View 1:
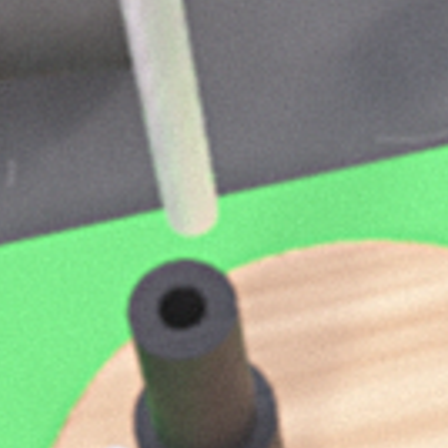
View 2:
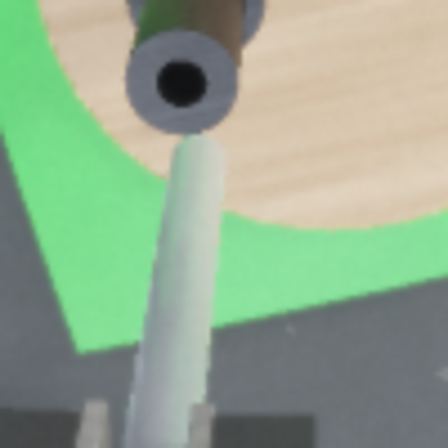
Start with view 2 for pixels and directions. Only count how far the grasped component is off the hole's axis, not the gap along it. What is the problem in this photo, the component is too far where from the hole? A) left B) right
B
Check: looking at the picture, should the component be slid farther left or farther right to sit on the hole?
Farther left
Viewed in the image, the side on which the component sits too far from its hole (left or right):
Right
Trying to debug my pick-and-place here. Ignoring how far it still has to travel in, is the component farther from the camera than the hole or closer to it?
Closer
